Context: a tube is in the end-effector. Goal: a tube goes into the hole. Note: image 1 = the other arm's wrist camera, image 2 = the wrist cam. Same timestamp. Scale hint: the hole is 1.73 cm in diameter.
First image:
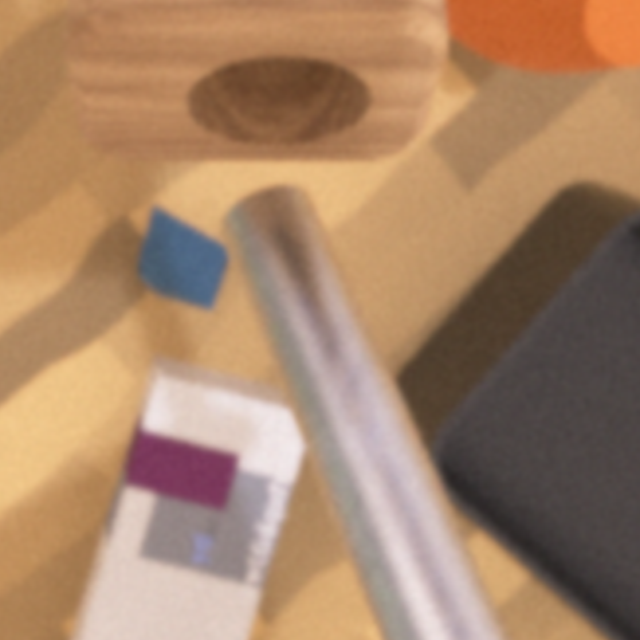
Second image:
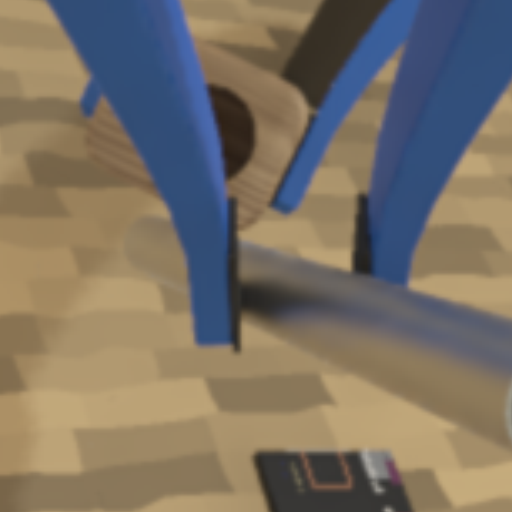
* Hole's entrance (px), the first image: (278, 103)
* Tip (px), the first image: (265, 214)
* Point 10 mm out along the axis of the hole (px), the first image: (281, 200)
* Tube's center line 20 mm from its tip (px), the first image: (335, 380)
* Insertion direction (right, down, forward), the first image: [0.00, -0.85, 0.52]
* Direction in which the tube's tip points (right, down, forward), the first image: [-0.31, -0.72, 0.62]
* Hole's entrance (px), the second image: (206, 135)
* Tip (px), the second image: (151, 244)
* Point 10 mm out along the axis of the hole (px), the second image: (203, 135)
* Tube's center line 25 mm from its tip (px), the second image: (191, 259)
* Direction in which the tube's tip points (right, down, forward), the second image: [-0.30, -0.22, 0.93]
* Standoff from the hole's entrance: 1.9 mm
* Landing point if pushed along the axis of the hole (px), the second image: (153, 243)
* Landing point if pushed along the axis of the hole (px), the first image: (265, 198)
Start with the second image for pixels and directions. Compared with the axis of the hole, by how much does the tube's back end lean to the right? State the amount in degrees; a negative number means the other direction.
+20
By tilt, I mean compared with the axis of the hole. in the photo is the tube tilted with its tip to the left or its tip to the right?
left
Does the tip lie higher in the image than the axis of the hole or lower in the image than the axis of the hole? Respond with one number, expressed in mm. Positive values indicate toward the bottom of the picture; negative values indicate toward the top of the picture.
+18.7
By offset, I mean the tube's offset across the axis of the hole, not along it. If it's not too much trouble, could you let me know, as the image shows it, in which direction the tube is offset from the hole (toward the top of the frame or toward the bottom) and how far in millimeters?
Toward the bottom of the frame, 18.7 mm
